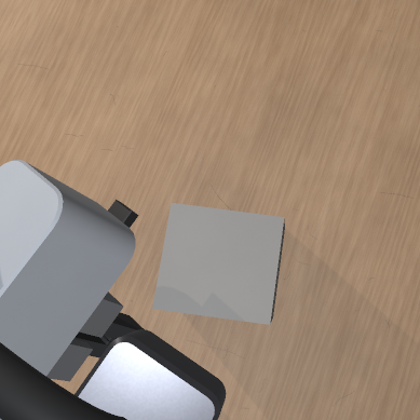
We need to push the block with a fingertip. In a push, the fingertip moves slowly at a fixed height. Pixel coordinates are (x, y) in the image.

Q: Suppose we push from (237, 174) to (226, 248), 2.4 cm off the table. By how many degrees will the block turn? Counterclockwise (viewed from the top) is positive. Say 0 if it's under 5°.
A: 0

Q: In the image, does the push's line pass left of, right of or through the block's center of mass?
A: Through it

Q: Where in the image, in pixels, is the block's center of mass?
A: (225, 264)

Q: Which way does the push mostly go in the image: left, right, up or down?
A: down
